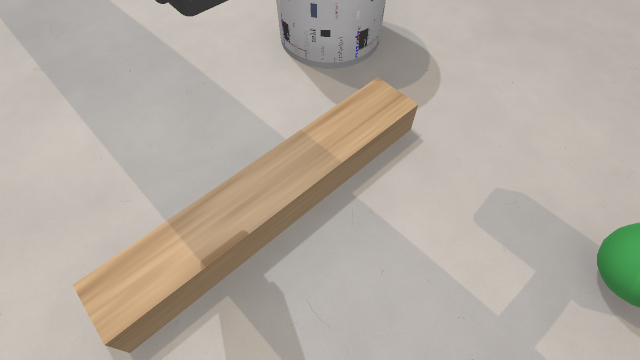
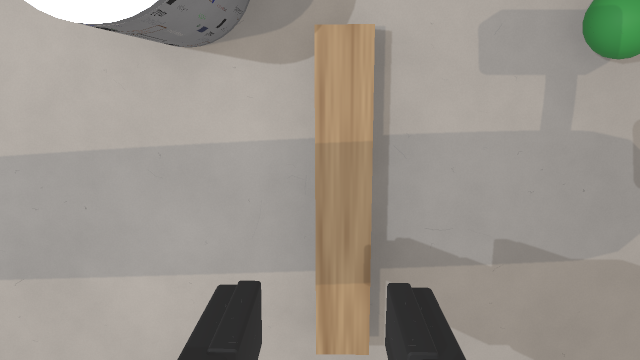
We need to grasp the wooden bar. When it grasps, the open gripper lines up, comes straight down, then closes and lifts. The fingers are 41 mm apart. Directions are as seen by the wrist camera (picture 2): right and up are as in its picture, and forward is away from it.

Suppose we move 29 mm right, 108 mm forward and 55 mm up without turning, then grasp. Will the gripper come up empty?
Yes.
